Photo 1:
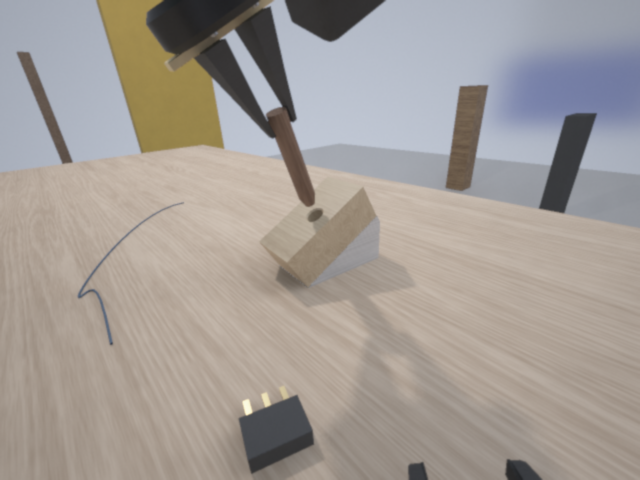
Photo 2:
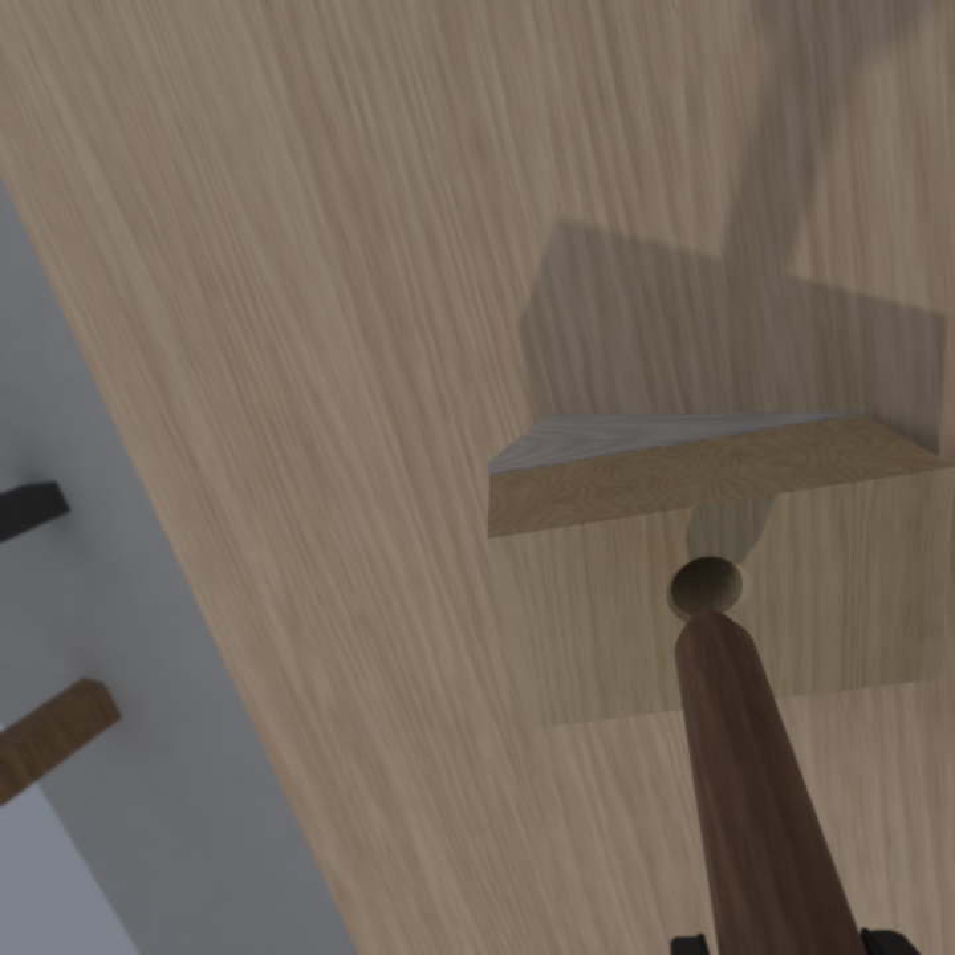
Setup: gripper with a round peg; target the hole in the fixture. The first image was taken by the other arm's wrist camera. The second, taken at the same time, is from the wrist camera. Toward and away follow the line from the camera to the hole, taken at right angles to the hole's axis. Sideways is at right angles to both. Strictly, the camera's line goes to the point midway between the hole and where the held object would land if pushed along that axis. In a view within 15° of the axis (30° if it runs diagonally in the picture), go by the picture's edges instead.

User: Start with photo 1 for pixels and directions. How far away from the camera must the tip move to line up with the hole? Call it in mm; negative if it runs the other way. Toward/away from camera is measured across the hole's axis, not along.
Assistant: -3.7
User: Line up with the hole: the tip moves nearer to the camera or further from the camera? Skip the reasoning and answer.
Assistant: Nearer
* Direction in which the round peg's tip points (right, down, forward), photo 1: [0.27, 0.69, 0.67]
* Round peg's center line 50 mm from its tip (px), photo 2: (746, 777)
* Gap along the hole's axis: 12.2 mm
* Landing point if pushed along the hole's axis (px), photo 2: (695, 601)
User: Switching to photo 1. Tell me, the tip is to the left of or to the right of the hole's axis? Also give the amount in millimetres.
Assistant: Right, 2.4 mm
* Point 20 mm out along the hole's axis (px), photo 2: (733, 637)
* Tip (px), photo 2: (709, 629)
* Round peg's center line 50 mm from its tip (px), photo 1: (294, 161)
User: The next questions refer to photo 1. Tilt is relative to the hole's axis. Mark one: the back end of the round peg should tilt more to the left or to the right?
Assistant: left
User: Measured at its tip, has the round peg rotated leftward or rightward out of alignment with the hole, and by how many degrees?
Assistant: Leftward, 9.9°
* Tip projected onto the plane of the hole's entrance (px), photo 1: (315, 212)
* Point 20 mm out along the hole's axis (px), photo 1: (305, 201)
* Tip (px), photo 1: (310, 203)
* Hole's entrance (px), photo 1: (314, 214)
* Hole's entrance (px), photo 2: (708, 591)
